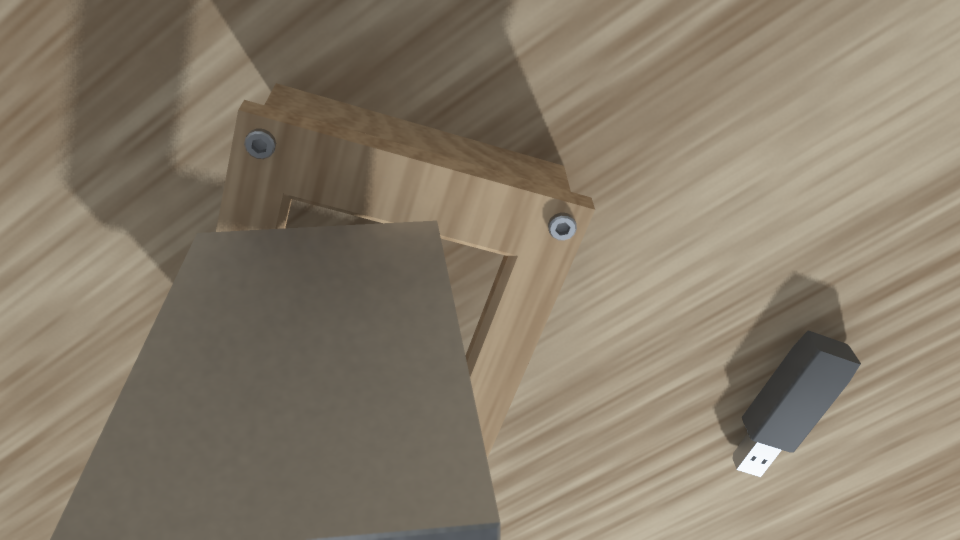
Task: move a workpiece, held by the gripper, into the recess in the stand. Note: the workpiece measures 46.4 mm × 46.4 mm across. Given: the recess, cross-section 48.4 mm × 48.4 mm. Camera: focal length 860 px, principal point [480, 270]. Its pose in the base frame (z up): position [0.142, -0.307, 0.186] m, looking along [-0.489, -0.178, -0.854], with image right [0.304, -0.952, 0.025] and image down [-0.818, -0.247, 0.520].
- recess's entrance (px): [374, 321]
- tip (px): [328, 330]
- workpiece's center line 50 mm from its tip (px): [315, 482]
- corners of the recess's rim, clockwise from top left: [289, 202], [508, 260], [445, 421], [249, 377]
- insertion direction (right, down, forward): [-0.02, -0.52, 0.85]
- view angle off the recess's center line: 35.1°
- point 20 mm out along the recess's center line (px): [366, 375]
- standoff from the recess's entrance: 15.6 mm
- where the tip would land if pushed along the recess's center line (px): [337, 289]
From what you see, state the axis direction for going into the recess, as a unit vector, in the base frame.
[0.00, 0.00, -1.00]
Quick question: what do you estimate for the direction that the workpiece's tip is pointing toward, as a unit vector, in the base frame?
[-0.14, 0.05, -0.99]
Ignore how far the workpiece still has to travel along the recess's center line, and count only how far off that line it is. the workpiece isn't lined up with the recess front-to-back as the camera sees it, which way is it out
forward, toward the camera
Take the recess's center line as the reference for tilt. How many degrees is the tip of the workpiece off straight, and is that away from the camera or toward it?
8.0°, away from the camera
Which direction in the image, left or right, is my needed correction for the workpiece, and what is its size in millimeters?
Right, 9.3 mm
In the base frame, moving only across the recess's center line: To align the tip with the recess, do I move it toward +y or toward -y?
-y
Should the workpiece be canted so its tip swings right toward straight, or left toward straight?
Right
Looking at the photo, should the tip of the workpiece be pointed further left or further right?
It should be pointed further right.
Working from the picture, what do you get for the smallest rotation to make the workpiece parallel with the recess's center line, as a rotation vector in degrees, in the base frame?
[-3, -8, 0]
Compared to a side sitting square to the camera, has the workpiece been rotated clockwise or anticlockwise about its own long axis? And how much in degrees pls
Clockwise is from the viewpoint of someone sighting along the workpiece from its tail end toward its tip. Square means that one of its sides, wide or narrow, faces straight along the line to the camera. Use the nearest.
anticlockwise, 8.8°
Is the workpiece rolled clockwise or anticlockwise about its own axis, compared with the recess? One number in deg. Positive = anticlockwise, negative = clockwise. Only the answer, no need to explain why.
17.7
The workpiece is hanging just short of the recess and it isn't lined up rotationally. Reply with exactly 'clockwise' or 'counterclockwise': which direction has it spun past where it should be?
counterclockwise
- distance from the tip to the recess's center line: 11.5 mm
